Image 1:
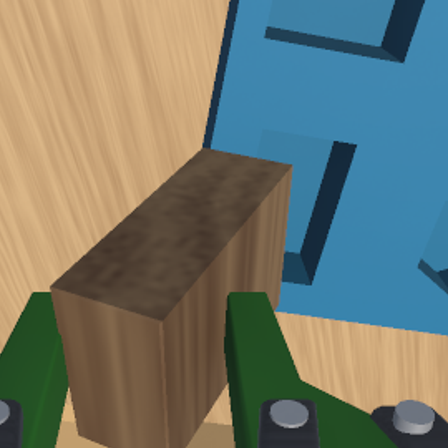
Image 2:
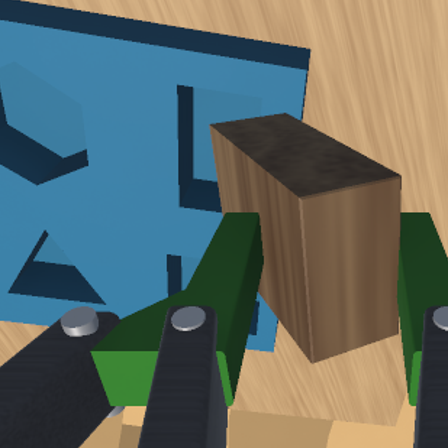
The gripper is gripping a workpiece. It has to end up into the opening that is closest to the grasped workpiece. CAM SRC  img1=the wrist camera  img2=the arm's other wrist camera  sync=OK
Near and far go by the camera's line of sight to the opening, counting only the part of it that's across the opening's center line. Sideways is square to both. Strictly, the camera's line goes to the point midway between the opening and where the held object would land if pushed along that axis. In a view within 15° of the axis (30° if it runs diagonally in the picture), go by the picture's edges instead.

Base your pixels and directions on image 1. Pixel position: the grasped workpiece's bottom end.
(243, 229)
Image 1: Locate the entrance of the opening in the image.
(288, 213)
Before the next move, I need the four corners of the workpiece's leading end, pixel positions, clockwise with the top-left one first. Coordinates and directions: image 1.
(203, 146), (293, 164), (279, 303), (203, 282)
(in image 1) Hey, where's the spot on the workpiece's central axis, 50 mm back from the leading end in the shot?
(117, 383)
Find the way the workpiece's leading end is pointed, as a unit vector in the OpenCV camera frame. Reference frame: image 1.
[0.46, -0.60, 0.65]
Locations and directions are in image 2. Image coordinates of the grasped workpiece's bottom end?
(255, 184)
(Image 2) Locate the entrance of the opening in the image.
(218, 155)
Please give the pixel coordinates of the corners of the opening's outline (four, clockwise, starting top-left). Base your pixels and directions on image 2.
(177, 84), (262, 97), (253, 217), (179, 206)
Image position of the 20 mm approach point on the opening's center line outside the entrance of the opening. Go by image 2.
(201, 192)
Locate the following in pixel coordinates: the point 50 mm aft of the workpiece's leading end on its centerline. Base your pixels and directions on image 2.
(352, 271)
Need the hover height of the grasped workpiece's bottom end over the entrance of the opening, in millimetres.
12.5 mm
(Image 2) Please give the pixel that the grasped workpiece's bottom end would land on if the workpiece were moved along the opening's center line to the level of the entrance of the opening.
(262, 161)
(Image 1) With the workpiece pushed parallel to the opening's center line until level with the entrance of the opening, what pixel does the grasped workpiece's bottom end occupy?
(238, 205)
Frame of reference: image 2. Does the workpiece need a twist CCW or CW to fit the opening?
It needs a 9° twist CW.
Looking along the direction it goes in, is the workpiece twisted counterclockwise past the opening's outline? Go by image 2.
Yes.
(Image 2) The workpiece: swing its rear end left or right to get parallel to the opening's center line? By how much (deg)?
Left, 22°
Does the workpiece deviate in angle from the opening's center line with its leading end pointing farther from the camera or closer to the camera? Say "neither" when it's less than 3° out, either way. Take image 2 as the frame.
Farther
